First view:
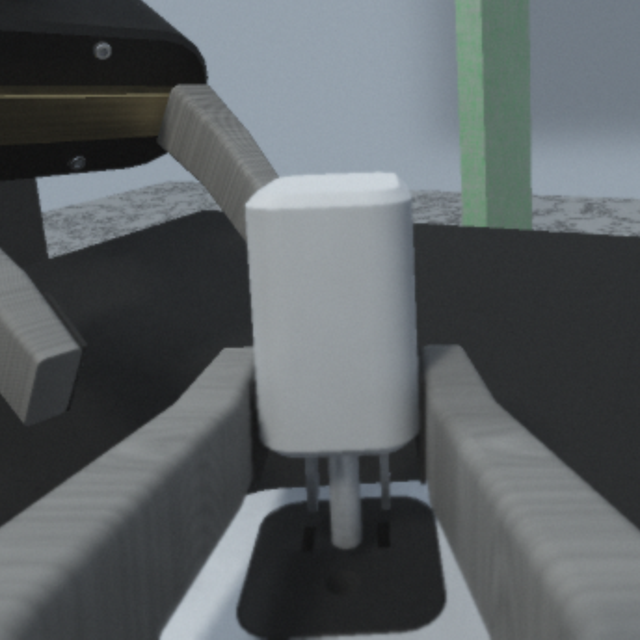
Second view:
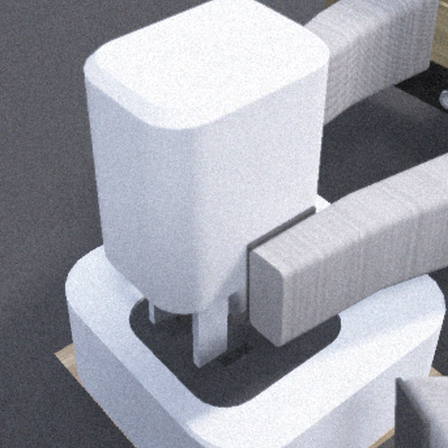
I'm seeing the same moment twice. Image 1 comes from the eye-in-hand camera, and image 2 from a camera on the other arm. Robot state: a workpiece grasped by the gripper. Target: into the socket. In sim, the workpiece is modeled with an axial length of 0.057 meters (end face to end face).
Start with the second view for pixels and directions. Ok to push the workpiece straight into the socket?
No. Shift the workpiece 4.5 mm to the right and 3.2 mm away from the viewer. Then push it straight in.

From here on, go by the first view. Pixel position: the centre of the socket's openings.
(344, 556)

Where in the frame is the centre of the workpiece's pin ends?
(348, 519)

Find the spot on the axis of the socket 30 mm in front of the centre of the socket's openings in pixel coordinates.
(332, 377)

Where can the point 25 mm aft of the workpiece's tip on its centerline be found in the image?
(341, 377)

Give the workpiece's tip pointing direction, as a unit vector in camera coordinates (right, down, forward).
[0.04, 0.99, 0.12]

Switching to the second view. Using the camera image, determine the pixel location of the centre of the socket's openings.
(234, 319)

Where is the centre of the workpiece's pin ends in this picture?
(210, 321)

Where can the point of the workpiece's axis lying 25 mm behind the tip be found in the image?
(209, 219)

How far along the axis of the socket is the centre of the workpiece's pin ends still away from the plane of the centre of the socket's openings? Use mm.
2.8 mm

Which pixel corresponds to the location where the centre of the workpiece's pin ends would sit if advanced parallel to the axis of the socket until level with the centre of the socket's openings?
(210, 332)

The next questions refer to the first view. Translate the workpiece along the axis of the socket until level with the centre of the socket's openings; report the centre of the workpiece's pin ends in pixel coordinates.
(349, 535)

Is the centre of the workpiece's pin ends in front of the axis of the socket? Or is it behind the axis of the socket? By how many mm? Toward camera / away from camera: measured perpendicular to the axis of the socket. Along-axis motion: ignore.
5.4 mm behind

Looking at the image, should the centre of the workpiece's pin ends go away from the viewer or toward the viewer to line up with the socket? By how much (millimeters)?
5.4 mm toward
